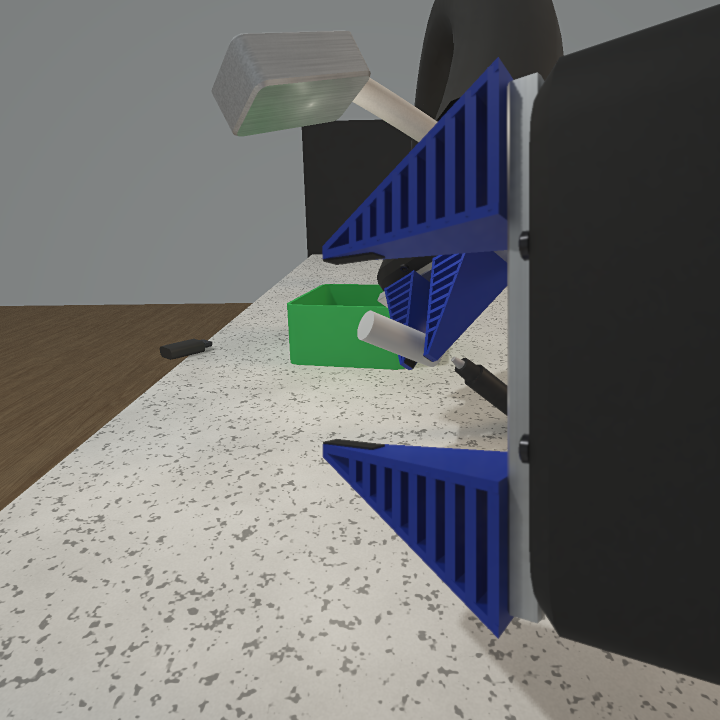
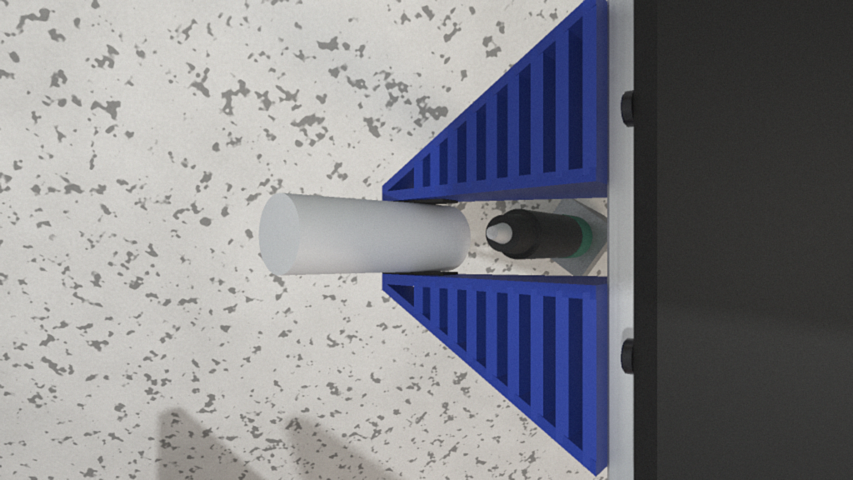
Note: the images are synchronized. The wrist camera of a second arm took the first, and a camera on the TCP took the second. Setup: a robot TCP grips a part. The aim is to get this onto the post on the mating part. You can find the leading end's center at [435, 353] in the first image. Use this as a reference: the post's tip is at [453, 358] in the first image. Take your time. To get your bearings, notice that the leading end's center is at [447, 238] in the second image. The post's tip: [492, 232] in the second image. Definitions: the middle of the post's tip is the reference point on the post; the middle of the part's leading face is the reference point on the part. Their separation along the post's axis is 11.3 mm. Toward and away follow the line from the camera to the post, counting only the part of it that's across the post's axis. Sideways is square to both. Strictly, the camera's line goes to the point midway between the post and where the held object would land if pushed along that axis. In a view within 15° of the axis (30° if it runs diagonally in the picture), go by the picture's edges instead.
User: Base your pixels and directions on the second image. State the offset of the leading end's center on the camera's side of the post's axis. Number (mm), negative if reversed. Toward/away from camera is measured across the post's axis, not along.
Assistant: -5.1

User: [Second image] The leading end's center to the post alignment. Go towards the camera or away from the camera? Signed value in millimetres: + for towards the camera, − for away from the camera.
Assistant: +5.1

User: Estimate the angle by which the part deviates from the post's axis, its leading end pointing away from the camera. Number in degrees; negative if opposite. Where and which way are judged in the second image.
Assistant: -16
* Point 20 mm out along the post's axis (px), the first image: [424, 335]
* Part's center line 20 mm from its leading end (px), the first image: [402, 340]
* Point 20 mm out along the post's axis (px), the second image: [448, 230]
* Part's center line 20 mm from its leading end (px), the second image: [373, 236]
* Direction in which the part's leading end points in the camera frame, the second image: [0.73, 0.01, 0.68]
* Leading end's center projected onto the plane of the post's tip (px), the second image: [471, 239]
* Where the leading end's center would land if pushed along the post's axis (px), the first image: [452, 366]
